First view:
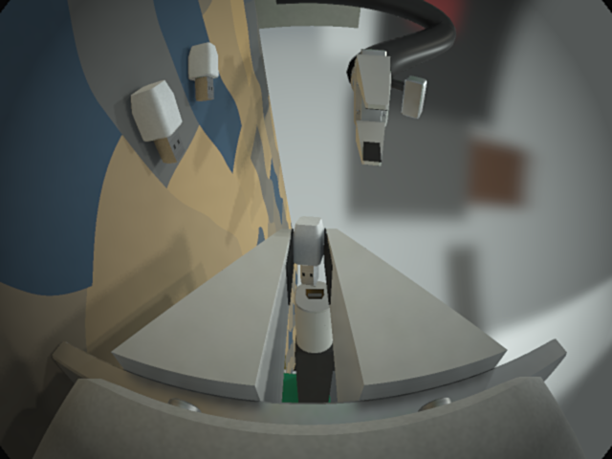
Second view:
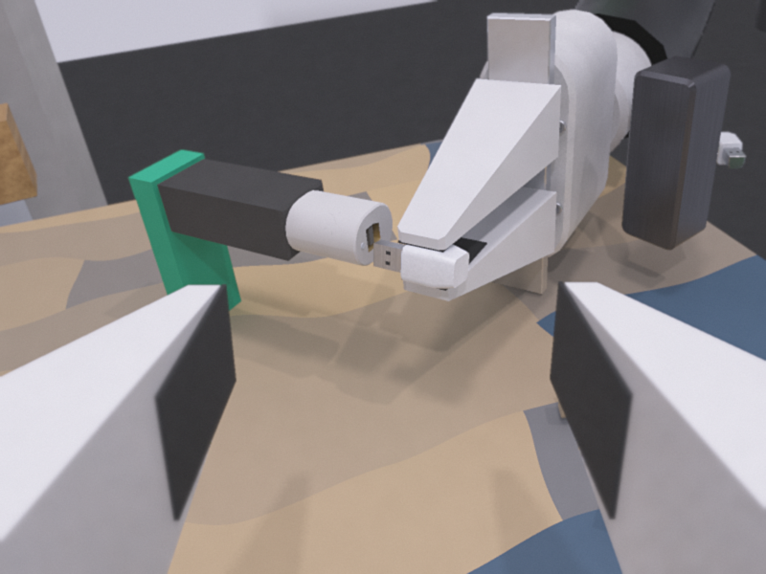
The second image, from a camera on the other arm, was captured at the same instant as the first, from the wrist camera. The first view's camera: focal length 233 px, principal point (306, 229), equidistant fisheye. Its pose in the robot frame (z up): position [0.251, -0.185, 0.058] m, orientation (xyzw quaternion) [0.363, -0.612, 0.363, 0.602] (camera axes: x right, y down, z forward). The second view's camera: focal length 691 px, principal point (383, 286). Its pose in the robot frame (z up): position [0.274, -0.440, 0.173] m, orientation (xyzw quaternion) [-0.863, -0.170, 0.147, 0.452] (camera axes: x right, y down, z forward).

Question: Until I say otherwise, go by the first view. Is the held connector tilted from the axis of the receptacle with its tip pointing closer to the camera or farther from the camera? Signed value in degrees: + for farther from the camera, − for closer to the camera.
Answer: 0
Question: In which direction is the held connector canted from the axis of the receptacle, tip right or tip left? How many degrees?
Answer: 0 deg
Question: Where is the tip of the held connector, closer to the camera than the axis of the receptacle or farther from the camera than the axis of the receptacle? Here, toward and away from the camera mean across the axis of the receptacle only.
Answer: Farther
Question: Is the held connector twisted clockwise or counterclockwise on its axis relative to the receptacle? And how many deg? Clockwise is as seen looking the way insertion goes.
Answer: 12 deg clockwise
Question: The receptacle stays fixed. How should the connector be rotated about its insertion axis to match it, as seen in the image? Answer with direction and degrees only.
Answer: counterclockwise 12 degrees
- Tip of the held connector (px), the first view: (309, 280)
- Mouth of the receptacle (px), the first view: (314, 293)
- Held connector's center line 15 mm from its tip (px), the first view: (309, 252)
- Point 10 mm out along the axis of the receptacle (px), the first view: (315, 276)
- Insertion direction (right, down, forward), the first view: [0.01, 0.93, 0.38]
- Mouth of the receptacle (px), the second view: (373, 235)
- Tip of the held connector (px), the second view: (379, 251)
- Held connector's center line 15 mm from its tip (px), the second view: (418, 260)
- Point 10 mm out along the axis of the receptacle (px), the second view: (399, 241)
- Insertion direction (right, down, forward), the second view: [-0.85, -0.22, 0.48]
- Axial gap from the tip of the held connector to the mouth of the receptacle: 4.5 mm
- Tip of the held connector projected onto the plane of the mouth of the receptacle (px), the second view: (367, 248)
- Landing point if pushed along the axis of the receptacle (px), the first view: (309, 288)
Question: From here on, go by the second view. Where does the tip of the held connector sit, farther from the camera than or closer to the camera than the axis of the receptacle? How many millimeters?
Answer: 2.0 mm closer
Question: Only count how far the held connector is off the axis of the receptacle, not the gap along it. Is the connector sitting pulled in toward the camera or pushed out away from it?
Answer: Pulled in toward the camera, 2.0 mm.
